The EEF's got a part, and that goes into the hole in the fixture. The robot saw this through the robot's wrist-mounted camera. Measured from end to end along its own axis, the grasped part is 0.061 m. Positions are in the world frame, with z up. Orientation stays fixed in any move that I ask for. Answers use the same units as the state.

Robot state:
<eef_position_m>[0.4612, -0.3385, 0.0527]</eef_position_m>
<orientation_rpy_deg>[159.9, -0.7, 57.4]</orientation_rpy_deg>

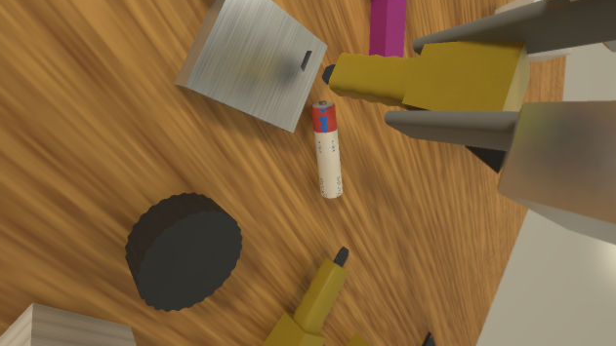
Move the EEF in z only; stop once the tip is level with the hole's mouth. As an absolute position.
[0.4612, -0.3385, 0.0449]

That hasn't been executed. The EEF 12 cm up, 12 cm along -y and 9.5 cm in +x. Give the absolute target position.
[0.5562, -0.4585, 0.1727]

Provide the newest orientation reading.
[159.9, -0.7, 57.4]
